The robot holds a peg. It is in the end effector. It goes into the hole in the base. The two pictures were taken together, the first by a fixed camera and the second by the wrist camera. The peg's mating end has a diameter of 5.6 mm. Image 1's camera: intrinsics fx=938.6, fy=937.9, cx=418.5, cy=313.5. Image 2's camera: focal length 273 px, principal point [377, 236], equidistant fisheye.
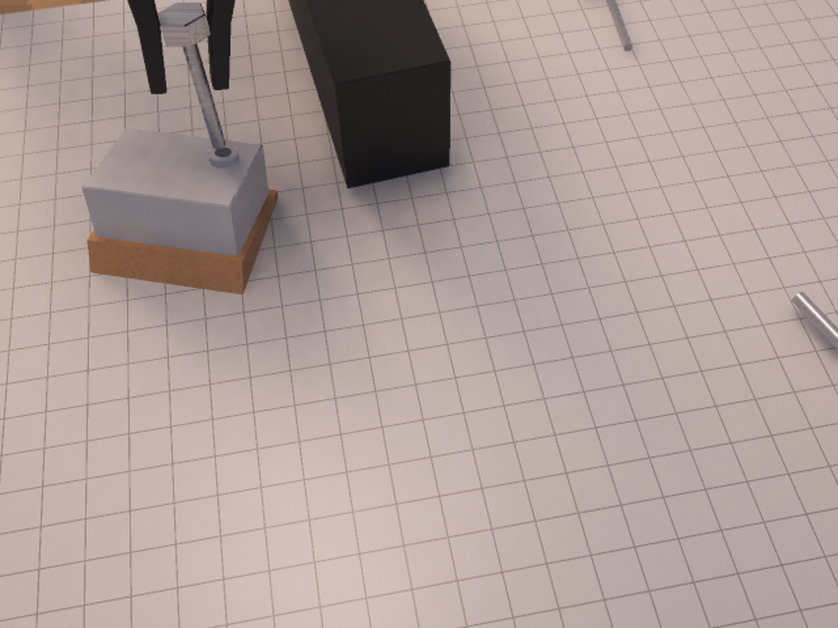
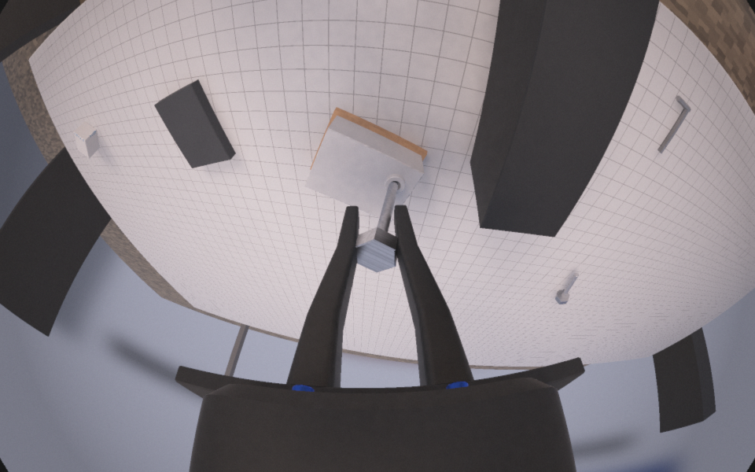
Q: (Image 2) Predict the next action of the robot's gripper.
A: Tilt the peg's rear end 6 degrees right, pivoting on its leading end. Shift the peg 0.09 cm right and 0.13 cm away from the camera. Then push it straight in.
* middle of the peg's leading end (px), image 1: [219, 146]
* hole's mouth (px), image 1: [223, 152]
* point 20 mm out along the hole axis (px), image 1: [216, 110]
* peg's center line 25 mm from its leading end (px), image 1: [204, 93]
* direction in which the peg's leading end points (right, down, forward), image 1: [0.09, 0.69, 0.72]
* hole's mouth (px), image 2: [395, 185]
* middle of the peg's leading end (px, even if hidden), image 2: [393, 185]
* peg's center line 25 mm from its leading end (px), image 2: [387, 210]
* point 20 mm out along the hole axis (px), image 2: [394, 205]
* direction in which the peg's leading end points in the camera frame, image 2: [0.17, -0.65, 0.74]
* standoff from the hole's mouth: 0.23 cm
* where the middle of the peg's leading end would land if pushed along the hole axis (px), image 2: [393, 183]
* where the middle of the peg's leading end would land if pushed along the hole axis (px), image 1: [220, 150]
